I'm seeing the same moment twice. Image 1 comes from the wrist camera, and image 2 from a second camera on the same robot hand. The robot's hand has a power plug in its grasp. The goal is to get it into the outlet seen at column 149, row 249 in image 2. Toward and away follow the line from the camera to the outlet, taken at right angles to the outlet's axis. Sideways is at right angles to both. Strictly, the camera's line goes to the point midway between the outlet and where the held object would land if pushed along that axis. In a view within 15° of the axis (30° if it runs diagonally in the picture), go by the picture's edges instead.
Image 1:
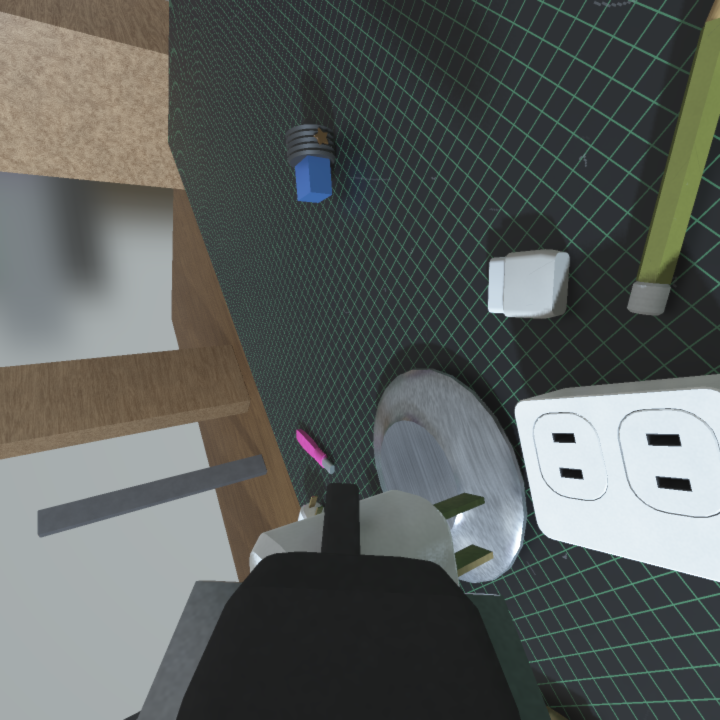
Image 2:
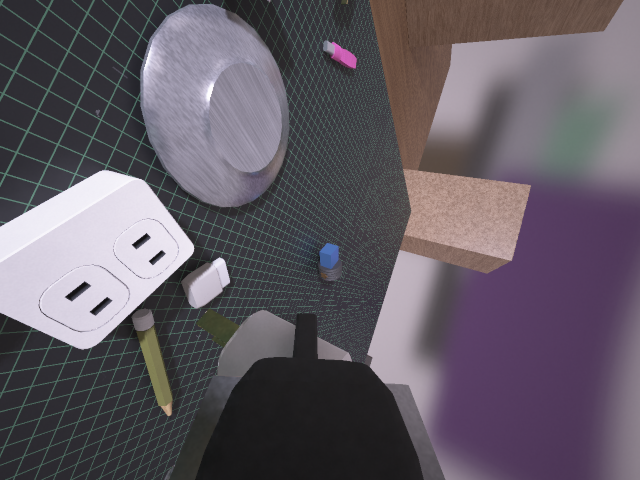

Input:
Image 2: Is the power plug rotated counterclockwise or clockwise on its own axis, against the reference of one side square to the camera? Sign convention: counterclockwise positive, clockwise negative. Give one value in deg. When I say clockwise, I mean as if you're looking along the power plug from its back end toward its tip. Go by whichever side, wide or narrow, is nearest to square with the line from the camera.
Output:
-9
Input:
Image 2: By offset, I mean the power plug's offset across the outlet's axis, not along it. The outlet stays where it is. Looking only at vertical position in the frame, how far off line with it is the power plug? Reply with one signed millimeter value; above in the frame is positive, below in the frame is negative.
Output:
-14.5 mm
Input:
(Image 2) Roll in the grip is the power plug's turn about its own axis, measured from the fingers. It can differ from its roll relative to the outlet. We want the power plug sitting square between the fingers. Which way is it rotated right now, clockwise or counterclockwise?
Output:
Right now it's rotated counterclockwise, by 27°.
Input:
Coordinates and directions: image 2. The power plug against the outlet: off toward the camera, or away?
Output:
toward the camera
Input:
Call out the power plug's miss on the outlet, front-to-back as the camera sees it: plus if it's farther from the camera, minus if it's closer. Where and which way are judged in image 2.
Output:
-3.4 mm
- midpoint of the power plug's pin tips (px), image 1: [479, 523]
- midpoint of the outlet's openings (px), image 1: [567, 455]
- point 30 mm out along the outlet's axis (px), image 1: [513, 479]
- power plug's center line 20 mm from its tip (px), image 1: [415, 552]
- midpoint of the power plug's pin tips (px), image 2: [210, 324]
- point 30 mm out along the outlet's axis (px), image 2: [186, 267]
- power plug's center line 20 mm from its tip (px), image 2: [251, 350]
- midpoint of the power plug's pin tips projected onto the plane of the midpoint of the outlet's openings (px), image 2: [122, 271]
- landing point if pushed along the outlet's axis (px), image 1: [611, 458]
